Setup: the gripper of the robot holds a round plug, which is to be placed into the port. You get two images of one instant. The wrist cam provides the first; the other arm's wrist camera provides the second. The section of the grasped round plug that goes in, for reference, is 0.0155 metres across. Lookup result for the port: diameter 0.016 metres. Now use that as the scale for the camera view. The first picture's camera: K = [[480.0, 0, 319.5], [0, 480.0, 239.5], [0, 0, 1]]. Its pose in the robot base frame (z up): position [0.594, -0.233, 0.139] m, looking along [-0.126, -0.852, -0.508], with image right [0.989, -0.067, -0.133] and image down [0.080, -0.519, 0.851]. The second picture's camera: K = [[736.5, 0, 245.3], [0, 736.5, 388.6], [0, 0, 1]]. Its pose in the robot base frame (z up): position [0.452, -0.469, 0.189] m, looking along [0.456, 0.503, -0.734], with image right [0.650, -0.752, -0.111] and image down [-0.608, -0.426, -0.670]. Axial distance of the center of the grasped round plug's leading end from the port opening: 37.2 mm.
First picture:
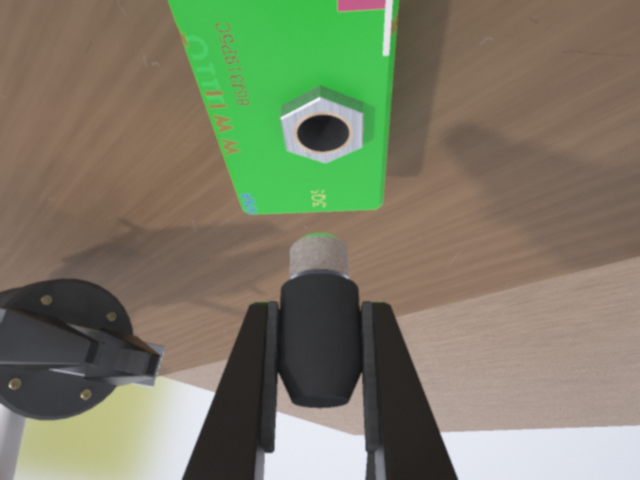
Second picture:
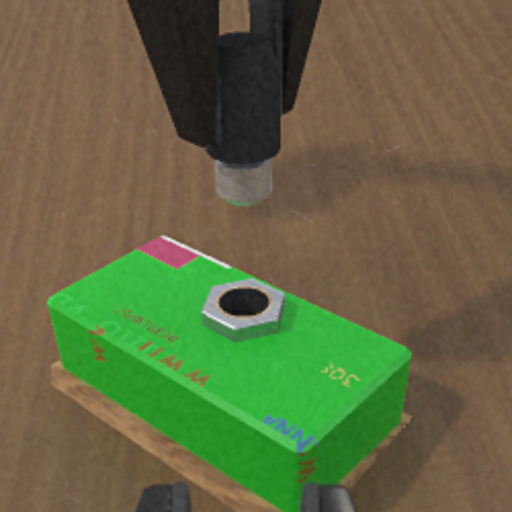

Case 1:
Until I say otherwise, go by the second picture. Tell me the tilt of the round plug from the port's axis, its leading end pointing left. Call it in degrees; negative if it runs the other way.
0
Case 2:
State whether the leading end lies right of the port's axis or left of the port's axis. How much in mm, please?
Right, 0.9 mm
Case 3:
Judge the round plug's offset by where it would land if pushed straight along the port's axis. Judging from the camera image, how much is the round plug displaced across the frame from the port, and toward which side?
0.9 mm toward the right
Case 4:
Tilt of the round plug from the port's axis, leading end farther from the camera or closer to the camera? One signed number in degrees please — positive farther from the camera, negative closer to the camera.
0
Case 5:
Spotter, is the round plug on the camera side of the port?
Yes
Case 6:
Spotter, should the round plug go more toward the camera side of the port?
No
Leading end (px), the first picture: (319, 243)
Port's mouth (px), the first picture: (323, 133)
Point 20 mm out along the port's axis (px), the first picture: (323, 186)
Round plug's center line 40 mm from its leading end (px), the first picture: (320, 396)
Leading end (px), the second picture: (244, 196)
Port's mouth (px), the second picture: (243, 301)
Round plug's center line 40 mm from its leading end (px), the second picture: (240, 44)
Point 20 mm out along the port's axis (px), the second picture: (242, 246)
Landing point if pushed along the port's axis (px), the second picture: (246, 306)
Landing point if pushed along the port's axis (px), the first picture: (319, 139)
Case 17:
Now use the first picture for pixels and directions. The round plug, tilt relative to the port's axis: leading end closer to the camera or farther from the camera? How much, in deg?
0 degrees
